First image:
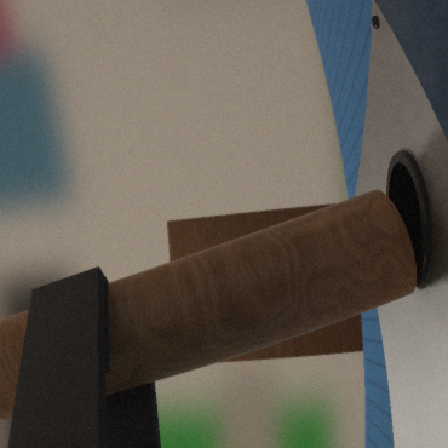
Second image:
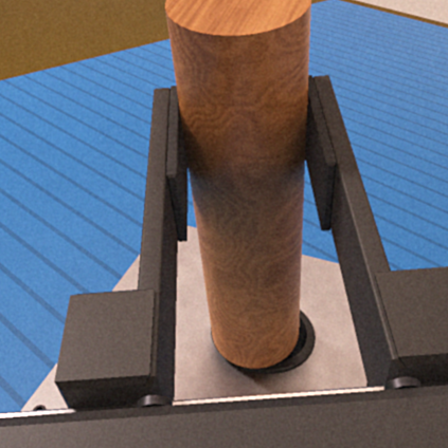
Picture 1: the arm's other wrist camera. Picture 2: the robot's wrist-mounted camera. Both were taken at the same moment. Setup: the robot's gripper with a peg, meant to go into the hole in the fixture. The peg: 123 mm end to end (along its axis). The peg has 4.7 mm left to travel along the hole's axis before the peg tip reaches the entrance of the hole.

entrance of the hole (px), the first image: [403, 219]
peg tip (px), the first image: [391, 242]
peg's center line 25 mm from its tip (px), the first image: [311, 271]
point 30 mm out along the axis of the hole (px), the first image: [302, 229]
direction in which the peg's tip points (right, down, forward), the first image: [0.92, -0.32, -0.24]
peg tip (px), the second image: [255, 329]
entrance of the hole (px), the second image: [263, 329]
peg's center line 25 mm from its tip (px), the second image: [252, 285]
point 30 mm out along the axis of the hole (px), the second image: [272, 264]
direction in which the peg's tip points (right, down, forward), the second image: [0.06, 0.73, 0.68]
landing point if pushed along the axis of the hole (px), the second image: [253, 338]
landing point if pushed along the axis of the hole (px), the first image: [407, 240]

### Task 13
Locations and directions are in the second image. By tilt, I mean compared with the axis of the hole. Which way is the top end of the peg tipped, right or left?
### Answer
It's tipped left.

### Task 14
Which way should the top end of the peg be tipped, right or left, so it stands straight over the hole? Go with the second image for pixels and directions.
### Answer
It should be tipped right.

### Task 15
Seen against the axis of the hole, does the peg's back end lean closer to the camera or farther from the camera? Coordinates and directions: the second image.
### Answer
closer

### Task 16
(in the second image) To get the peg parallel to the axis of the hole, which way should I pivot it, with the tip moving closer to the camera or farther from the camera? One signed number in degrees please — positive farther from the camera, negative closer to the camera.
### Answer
-13

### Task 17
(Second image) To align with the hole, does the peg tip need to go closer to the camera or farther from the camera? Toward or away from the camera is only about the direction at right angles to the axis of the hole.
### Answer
farther

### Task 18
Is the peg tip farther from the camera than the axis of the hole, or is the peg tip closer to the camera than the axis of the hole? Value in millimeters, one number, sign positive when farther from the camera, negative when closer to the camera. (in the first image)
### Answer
-1.4

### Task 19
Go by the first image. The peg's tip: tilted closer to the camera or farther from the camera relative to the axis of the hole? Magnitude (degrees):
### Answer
4° farther

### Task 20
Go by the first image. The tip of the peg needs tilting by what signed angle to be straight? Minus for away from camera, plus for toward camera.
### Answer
+4°

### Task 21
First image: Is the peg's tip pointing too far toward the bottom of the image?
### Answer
No

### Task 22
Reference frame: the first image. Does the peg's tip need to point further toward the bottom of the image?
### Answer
Yes
